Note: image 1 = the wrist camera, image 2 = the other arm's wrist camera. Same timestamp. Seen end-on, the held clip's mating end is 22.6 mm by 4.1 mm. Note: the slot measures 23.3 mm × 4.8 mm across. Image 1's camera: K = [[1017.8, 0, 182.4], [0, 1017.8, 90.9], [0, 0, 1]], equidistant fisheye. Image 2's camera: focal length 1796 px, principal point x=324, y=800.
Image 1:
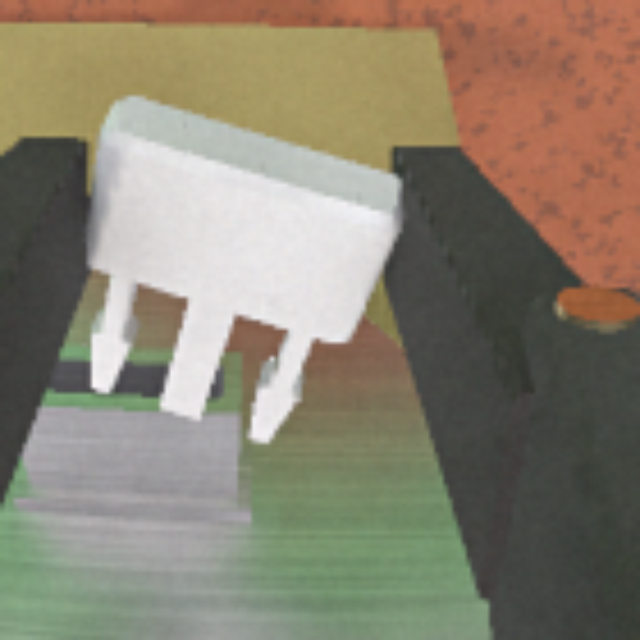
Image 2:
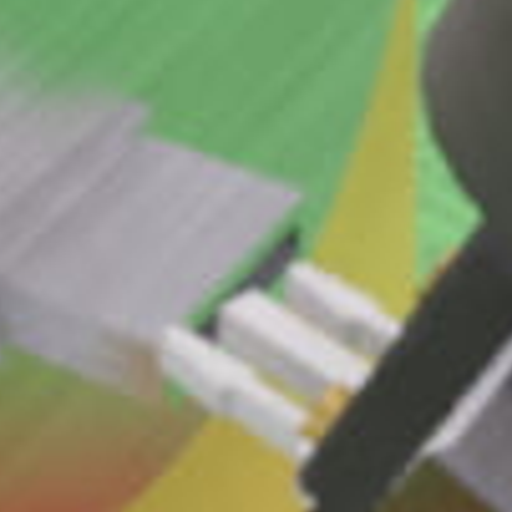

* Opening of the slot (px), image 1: x=125, y=378
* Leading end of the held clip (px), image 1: x=183, y=402
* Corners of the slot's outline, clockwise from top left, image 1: x=30, y=356, x=225, y=365, x=223, y=399, x=24, y=390
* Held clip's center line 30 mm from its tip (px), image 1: x=240, y=215
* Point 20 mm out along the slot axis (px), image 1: x=112, y=271
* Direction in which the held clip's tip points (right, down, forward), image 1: [-0.17, 0.77, 0.62]
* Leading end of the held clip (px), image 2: x=232, y=314
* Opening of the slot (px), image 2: x=239, y=301
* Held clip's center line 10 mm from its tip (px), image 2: x=305, y=362
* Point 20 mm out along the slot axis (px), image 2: x=402, y=365
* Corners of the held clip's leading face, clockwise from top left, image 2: x=161, y=333, x=303, y=261, x=298, y=296, x=158, y=368
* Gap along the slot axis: 4.6 mm
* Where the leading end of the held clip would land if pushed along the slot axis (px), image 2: x=195, y=298
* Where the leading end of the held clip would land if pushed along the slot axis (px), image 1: x=184, y=423

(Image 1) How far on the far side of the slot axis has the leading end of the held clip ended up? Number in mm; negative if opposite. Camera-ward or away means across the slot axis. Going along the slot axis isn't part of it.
-6.8

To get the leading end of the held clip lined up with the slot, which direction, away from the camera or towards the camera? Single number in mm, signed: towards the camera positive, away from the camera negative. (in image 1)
-6.8

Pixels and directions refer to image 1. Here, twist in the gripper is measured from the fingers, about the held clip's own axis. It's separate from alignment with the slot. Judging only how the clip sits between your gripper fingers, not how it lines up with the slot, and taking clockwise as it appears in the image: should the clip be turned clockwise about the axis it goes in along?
No

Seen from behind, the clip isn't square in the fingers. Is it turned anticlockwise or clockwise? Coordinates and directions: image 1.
clockwise

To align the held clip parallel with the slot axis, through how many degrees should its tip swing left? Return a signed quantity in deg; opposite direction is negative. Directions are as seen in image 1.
-11

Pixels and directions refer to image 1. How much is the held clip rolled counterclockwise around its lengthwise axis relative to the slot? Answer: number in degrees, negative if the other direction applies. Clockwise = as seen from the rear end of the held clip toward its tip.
-12

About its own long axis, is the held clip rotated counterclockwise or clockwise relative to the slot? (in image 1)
Clockwise

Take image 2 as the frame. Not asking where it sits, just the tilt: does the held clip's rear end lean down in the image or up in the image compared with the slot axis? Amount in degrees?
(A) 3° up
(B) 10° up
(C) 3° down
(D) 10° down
D

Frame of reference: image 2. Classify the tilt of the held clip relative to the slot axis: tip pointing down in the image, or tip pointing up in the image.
Up
